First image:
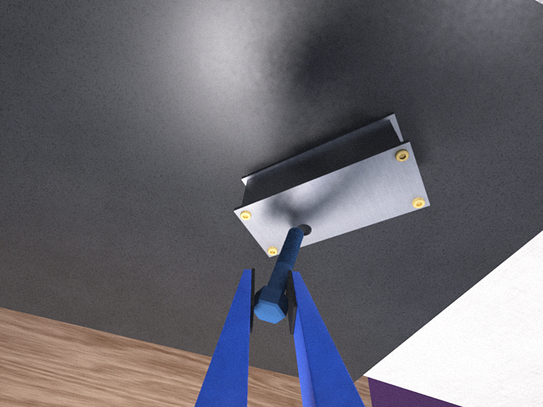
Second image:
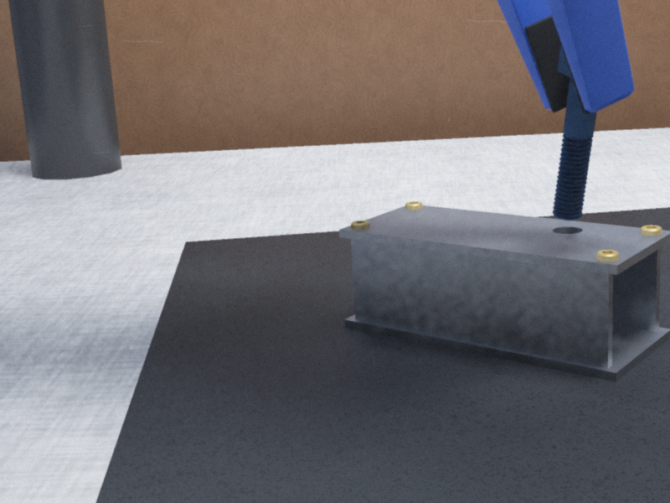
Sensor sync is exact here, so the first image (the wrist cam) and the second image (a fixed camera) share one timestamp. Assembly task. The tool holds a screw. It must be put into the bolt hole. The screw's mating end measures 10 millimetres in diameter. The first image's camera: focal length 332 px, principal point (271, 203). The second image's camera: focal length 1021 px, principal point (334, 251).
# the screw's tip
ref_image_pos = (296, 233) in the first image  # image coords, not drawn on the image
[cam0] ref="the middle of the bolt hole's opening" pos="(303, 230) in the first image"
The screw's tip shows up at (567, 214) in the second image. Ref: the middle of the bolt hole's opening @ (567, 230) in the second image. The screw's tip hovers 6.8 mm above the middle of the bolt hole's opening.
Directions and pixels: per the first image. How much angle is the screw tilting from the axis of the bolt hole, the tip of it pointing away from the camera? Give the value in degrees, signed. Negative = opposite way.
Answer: +2
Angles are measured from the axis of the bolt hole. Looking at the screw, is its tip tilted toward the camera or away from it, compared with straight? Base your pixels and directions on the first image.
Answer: away
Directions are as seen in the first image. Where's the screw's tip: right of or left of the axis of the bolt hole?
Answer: Left
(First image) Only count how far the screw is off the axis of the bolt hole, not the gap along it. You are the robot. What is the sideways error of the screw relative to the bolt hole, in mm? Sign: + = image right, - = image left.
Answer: -4.6 mm
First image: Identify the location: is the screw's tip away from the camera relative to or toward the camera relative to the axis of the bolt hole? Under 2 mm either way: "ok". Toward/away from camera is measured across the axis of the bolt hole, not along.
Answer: Toward
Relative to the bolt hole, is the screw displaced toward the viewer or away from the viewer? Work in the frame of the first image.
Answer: Toward the viewer
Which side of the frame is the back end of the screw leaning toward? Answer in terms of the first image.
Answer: Left
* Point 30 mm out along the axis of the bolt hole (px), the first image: (304, 266)
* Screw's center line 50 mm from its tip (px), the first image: (272, 298)
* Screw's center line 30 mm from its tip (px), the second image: (578, 130)
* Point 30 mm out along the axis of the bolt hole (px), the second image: (567, 143)
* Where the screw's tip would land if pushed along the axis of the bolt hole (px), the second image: (567, 234)
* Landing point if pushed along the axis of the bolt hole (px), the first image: (296, 225)
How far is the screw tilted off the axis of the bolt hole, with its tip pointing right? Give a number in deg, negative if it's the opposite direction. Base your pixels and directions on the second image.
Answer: -7
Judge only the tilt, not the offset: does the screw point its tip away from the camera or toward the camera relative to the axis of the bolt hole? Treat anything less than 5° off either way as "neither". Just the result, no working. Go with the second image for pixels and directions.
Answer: Away
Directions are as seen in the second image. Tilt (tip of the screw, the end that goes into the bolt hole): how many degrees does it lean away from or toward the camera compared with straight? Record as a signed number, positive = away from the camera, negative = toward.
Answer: 11°
